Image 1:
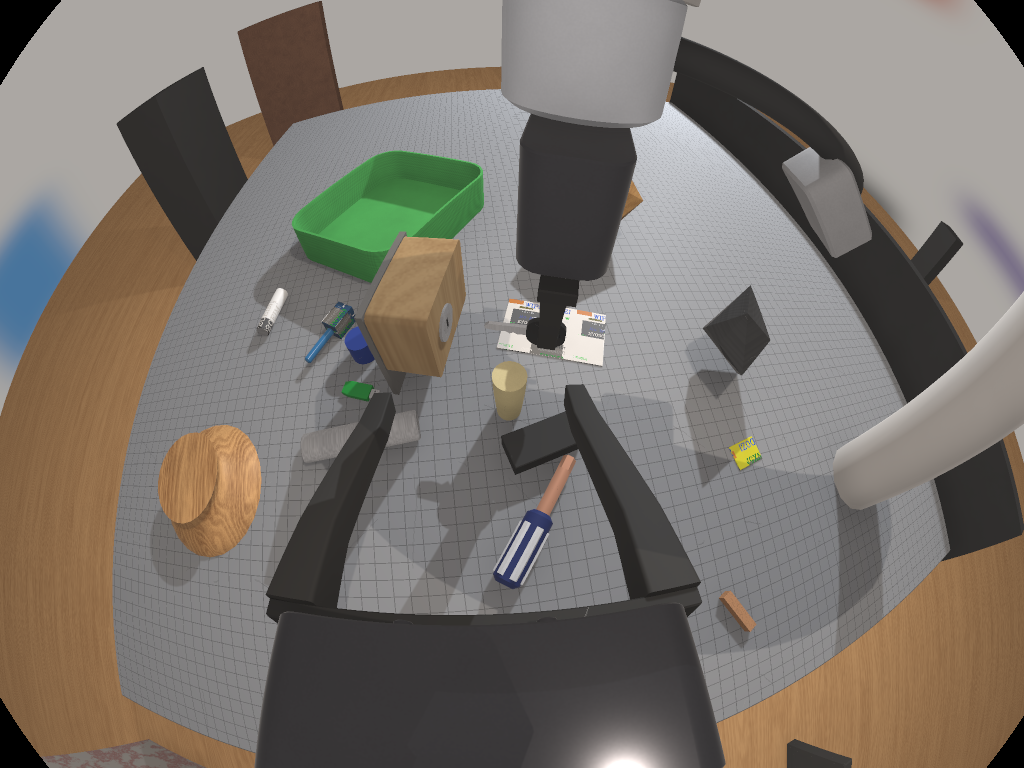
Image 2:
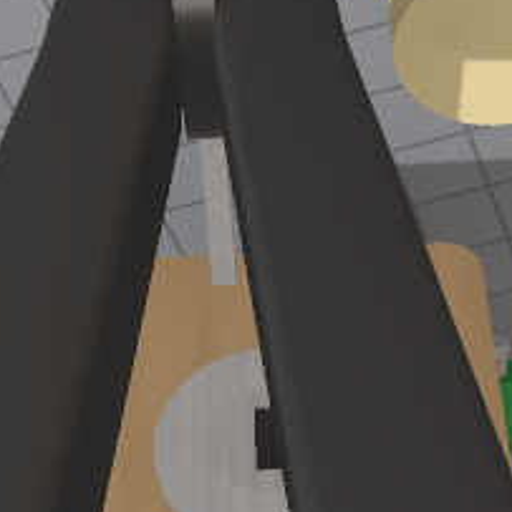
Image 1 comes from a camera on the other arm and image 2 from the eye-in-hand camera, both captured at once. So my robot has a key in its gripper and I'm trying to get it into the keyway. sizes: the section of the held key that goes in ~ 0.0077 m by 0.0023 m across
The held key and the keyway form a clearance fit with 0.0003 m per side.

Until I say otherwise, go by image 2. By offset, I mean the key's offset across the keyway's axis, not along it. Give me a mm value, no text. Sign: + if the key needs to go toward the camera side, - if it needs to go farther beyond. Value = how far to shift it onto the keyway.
3
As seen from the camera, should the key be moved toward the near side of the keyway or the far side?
near
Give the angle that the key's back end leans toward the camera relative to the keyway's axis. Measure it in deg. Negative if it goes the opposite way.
1.5
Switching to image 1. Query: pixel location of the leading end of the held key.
(484, 325)
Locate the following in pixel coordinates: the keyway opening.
(447, 322)
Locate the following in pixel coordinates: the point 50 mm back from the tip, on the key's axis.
(562, 334)
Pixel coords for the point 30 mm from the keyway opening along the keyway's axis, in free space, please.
(493, 328)
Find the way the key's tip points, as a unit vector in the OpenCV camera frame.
[-0.99, -0.13, 0.07]
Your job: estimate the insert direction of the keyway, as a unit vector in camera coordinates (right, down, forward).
[-0.99, -0.14, 0.05]
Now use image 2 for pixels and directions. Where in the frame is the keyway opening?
(268, 437)
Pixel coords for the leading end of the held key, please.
(226, 275)
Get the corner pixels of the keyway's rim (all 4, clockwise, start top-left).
(254, 407), (281, 406), (282, 469), (255, 470)
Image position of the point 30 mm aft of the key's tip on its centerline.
(207, 60)
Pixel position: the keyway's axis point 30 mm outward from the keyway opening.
(256, 248)
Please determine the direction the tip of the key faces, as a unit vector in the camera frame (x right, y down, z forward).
[0.00, 0.79, 0.62]
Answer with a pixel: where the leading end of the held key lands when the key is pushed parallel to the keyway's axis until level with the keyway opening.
(238, 421)
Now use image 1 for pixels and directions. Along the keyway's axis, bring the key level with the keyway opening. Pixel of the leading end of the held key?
(449, 321)
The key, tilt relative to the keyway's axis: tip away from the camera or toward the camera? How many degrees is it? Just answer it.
away, 1.1 deg
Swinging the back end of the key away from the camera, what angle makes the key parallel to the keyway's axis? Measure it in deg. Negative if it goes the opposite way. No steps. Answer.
1.1
